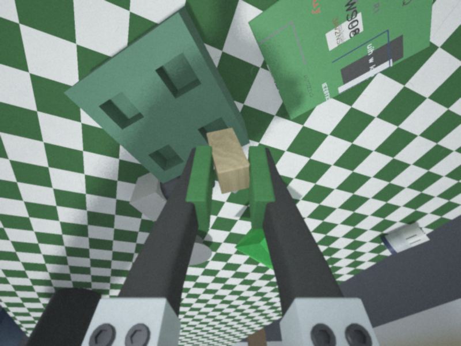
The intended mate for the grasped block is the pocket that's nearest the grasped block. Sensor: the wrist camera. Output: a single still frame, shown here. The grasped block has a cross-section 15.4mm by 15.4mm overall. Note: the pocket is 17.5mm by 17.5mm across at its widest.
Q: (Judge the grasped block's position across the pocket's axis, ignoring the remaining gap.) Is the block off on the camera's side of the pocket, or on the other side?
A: the camera's side
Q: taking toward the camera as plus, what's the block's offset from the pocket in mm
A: +2.2 mm
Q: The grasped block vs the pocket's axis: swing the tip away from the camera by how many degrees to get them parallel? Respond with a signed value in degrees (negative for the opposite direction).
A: -1
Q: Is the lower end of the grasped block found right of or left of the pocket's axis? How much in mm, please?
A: right, 2.7 mm
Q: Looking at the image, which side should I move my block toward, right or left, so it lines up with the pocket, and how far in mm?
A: Left, 2.7 mm
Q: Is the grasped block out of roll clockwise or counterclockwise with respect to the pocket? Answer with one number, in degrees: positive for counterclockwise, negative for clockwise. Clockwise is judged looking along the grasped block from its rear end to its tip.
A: -21
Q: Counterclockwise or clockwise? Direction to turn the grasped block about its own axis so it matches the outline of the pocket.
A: counterclockwise
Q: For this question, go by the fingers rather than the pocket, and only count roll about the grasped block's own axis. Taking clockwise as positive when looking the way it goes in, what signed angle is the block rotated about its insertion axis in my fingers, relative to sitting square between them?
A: -6°
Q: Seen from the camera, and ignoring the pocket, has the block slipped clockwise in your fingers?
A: No
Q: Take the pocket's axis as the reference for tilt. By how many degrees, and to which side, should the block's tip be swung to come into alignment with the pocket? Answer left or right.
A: 8 degrees, right
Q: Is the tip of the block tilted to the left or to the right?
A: The tip is tilted to the left.
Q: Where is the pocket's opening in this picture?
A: x=216, y=133
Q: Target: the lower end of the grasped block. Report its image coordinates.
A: x=220, y=140
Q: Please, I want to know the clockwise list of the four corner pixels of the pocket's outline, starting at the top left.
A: x=197, y=129, x=221, y=116, x=233, y=137, x=211, y=148
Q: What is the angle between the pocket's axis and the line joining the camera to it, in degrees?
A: 32°
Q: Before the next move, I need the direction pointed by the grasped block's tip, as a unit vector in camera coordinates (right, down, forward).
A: [-0.23, -0.64, 0.73]
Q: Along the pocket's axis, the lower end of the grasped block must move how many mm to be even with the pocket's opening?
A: 12.2 mm
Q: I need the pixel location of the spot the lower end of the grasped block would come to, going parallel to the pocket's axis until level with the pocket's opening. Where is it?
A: x=220, y=130
